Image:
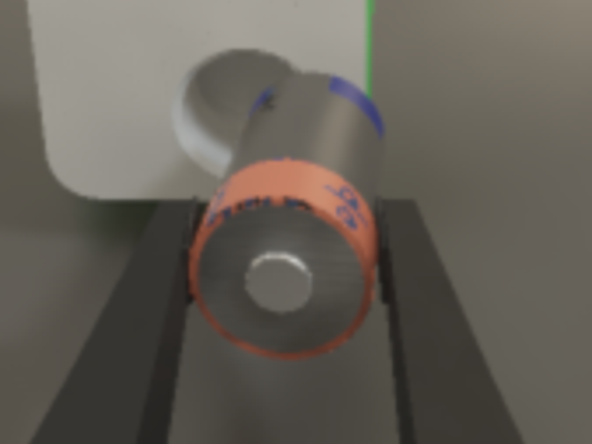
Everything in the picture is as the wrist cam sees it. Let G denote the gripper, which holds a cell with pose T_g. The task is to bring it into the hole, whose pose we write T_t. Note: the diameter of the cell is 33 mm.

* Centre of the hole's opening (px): (247, 117)
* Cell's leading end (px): (315, 136)
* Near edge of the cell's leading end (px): (324, 72)
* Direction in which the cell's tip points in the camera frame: [0.15, -0.28, 0.95]
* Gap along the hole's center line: 9 mm
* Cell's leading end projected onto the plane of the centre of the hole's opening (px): (316, 119)
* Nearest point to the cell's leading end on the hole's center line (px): (244, 135)
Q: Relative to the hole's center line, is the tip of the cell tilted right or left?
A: Right
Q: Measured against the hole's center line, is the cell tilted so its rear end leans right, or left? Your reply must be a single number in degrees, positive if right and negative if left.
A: -5
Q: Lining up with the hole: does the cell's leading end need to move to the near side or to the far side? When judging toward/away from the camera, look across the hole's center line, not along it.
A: Far side
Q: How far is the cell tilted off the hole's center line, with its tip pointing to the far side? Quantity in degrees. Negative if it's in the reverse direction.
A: 4
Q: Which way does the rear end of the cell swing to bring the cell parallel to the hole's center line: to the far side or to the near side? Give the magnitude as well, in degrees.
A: 4° to the far side
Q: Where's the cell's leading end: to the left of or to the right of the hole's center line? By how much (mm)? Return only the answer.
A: 17 mm right
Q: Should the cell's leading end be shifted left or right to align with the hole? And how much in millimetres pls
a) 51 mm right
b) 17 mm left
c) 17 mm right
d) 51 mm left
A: b
